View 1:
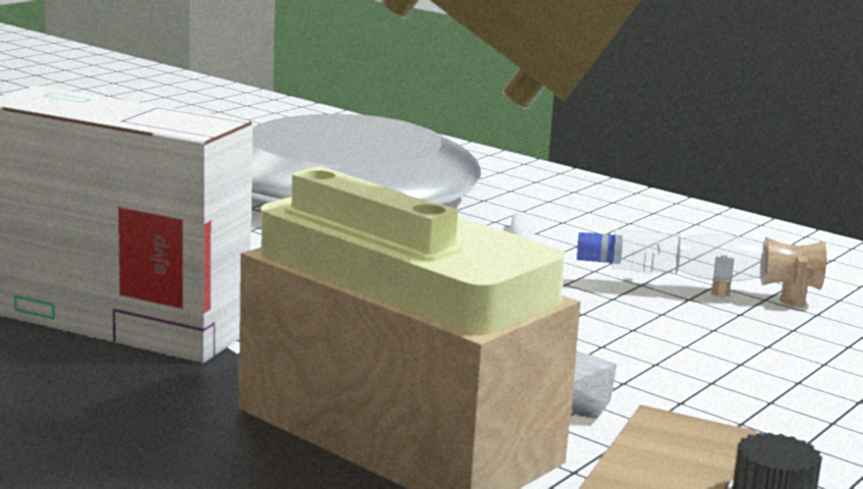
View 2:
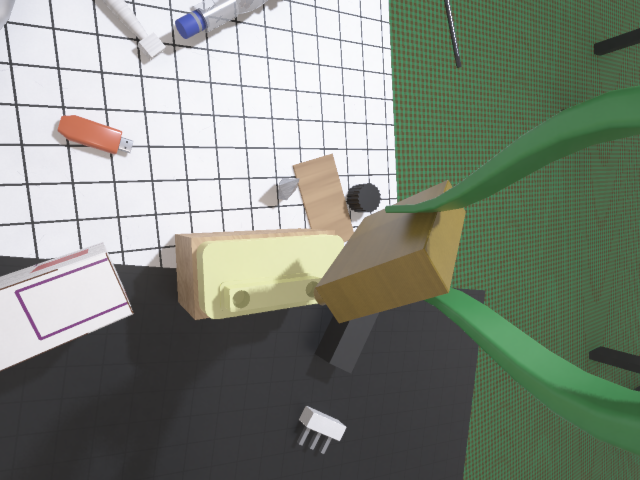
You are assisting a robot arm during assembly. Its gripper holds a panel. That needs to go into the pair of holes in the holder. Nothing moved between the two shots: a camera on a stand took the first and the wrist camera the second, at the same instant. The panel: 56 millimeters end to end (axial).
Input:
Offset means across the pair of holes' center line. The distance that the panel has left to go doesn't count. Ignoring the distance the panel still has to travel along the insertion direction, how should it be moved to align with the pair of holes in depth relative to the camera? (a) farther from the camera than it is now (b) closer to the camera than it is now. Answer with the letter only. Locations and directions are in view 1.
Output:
b

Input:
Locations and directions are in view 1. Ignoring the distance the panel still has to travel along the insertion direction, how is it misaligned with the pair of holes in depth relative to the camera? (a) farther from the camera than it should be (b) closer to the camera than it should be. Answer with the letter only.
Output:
a

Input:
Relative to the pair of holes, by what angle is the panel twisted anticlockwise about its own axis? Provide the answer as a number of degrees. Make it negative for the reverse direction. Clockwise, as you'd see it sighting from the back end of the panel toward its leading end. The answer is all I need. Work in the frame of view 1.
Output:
30

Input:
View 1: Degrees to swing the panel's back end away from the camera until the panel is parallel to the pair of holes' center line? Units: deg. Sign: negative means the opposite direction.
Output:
-1

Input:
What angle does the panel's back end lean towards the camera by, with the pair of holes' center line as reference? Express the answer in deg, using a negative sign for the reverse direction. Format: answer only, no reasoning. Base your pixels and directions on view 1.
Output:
-1

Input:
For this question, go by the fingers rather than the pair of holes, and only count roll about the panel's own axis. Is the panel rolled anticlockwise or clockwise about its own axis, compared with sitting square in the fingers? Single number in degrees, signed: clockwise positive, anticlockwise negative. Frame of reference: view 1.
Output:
-25

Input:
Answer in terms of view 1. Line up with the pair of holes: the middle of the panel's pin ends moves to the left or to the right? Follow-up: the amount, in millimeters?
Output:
left, 20.9 mm

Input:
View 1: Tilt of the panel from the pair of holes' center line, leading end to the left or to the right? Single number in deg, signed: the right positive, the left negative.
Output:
-32

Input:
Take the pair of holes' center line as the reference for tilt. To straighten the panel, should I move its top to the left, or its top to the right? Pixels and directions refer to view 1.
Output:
Top to the left

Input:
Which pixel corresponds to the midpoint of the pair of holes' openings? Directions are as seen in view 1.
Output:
(372, 191)

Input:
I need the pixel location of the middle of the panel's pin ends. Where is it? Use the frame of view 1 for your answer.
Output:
(453, 55)

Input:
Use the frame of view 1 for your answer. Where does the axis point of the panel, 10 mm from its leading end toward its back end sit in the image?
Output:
(474, 26)

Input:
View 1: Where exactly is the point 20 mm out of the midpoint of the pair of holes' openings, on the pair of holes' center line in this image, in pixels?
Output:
(375, 123)

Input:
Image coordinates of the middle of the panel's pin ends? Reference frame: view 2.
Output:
(336, 269)

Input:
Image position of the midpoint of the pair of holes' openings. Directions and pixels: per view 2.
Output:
(278, 294)

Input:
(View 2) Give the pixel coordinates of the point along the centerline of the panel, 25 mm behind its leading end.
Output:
(381, 252)

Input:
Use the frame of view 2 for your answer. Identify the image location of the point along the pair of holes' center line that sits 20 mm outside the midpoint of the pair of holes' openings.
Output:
(295, 301)

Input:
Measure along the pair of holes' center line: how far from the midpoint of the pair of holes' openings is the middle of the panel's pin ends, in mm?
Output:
39.7 mm

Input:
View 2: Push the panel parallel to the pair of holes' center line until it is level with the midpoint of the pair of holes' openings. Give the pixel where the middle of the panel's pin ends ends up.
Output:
(298, 261)

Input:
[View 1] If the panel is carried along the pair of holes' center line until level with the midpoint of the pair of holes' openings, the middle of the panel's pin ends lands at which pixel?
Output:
(445, 190)

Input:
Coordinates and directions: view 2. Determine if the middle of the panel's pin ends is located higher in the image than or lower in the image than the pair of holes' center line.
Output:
higher

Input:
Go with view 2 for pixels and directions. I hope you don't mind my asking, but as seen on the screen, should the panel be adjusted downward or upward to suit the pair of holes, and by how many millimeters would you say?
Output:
Downward, 20.7 mm

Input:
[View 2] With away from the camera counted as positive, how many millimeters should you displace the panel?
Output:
-5.5 mm
